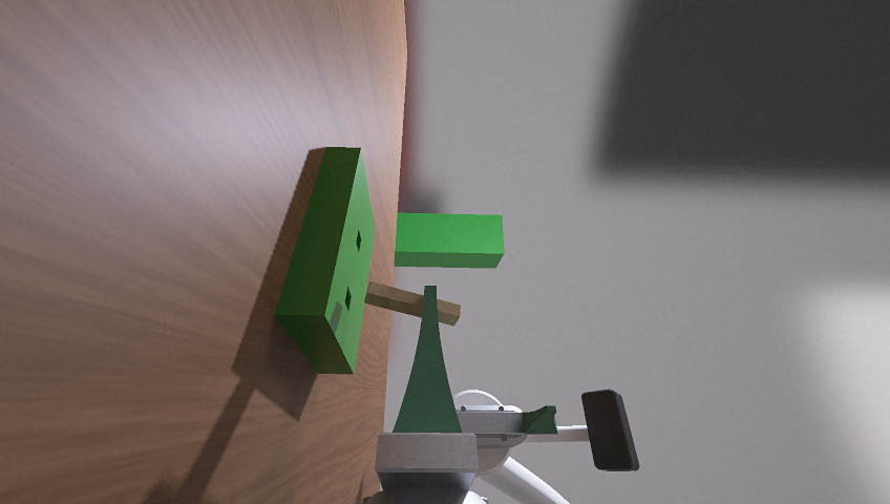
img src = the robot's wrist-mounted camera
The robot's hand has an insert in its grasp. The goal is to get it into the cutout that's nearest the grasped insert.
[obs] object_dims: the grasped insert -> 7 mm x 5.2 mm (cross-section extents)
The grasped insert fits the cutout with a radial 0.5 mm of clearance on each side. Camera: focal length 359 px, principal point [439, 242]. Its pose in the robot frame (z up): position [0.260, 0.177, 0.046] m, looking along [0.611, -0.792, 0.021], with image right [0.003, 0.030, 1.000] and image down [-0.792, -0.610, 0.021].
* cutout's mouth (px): [348, 299]
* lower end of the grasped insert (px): [366, 292]
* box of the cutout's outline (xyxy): [345, 287, 351, 311]
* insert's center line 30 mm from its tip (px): [443, 312]
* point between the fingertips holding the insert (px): [430, 301]
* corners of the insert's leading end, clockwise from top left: [369, 281], [367, 292], [363, 303], [366, 292]
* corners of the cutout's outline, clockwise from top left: [347, 287], [351, 297], [348, 311], [345, 301]
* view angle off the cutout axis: 77 degrees
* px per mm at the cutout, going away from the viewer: 0.6
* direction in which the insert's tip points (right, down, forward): [-0.95, -0.27, -0.13]
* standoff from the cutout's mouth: 7.4 mm
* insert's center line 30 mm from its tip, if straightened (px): [447, 293]
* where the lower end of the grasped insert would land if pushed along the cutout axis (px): [346, 291]

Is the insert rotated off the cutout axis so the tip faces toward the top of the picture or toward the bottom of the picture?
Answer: up

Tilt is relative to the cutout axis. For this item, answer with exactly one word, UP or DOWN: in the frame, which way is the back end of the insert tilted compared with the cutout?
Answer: DOWN

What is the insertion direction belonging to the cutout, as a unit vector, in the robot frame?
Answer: [0.00, 0.00, -1.00]

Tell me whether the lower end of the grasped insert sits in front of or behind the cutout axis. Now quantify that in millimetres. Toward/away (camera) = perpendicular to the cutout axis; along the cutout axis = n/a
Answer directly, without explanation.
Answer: in front, 3.3 mm

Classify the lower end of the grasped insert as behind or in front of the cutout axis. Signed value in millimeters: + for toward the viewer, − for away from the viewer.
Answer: 3.3

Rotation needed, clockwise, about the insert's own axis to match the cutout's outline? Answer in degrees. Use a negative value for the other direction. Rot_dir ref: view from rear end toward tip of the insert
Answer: -7

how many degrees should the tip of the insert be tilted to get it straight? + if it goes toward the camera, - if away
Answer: -9°

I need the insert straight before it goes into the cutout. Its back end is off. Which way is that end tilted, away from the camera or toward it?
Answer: Away from the camera.

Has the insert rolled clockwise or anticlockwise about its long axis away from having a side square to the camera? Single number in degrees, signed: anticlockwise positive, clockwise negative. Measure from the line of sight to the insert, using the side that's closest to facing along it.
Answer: -36

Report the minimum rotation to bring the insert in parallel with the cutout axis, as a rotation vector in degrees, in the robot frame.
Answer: [-14, 8, 0]

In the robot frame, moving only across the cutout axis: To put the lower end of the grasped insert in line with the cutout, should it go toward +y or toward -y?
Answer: -y
